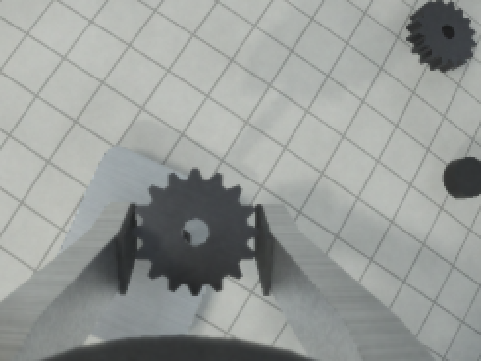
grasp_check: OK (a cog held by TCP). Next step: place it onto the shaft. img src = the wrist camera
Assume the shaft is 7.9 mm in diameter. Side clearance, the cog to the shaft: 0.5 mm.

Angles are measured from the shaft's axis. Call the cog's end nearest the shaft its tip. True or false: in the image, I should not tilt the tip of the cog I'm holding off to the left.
False
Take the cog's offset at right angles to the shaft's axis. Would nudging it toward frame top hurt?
Yes
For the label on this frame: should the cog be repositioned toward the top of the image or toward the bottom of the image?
Bottom
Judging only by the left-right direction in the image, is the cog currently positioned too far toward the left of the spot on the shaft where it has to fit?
No
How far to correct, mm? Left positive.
4 mm
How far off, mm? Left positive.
-4 mm
